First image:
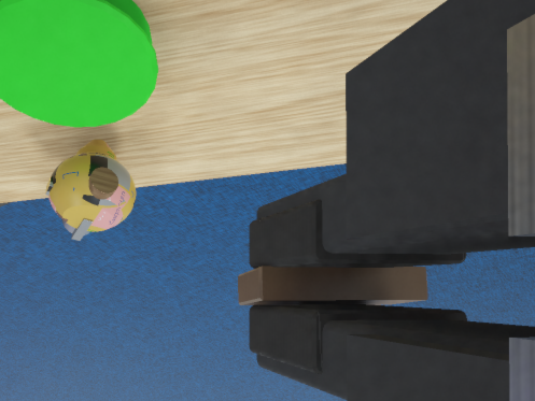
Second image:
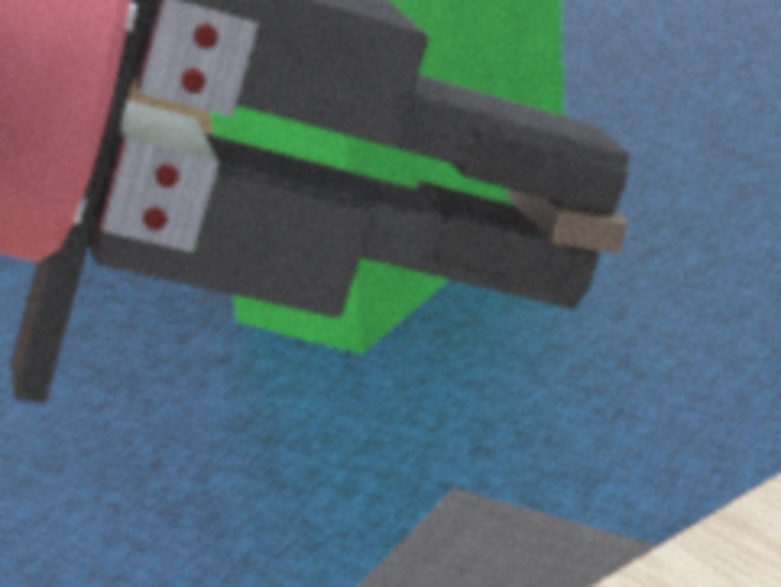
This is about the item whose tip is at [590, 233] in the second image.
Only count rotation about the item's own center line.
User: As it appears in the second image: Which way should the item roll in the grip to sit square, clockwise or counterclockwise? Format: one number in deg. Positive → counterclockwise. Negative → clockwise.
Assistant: -6
